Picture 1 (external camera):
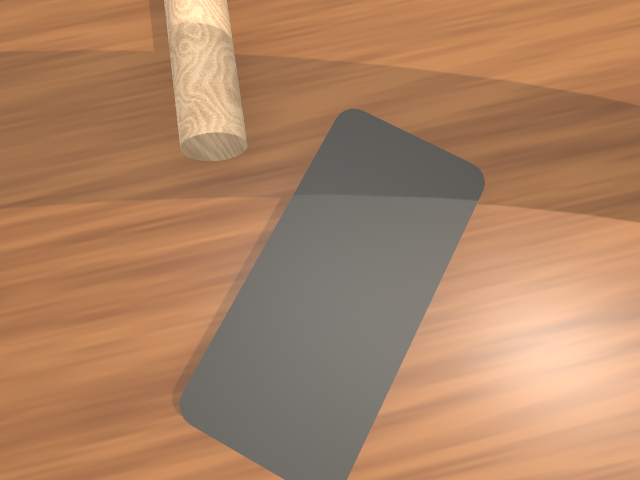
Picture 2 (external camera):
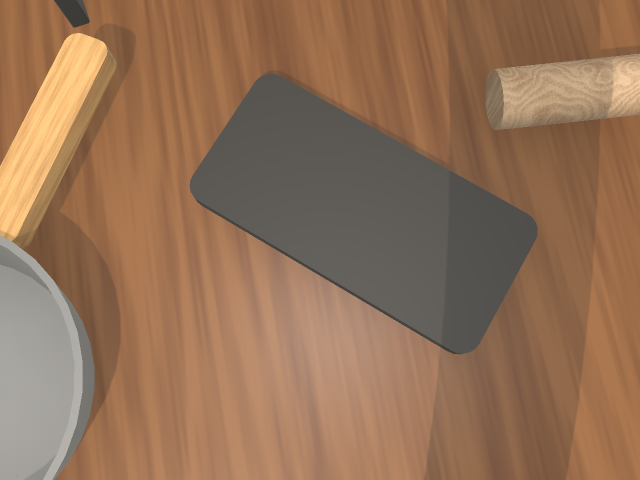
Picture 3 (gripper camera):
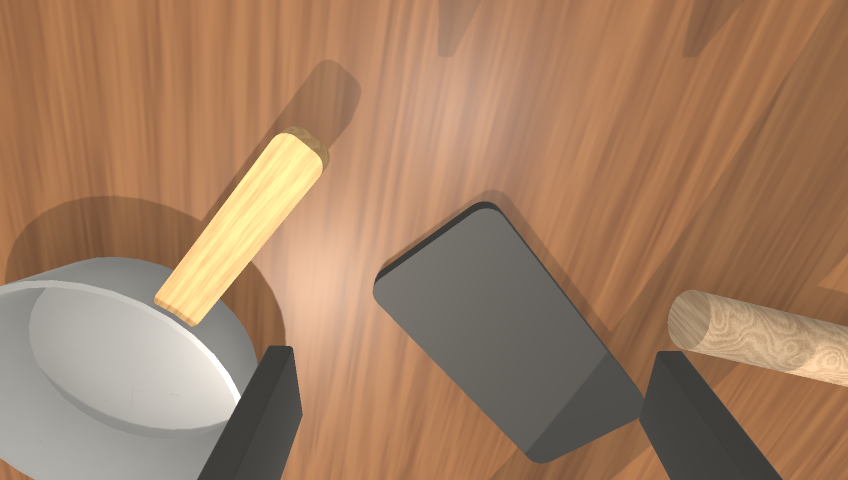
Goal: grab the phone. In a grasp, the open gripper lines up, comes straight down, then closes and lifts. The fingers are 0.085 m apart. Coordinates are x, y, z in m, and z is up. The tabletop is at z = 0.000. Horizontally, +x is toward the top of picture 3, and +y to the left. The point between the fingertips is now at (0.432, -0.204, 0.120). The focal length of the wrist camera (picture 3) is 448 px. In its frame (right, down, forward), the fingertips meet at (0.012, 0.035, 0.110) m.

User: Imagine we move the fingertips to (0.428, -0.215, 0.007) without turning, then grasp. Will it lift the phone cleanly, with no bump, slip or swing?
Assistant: No

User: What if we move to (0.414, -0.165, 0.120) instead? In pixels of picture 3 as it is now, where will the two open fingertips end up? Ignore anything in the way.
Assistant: (161, 430) and (484, 436)

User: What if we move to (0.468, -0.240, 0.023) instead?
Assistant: (442, 146) and (652, 147)

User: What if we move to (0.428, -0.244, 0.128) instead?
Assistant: (461, 421) and (833, 427)

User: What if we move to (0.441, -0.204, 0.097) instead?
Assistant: (316, 298) and (618, 302)

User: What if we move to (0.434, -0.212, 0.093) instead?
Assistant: (348, 315) and (636, 318)

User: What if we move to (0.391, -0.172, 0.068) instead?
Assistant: (267, 368) and (485, 371)

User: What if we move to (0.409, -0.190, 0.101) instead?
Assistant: (281, 394) and (559, 398)
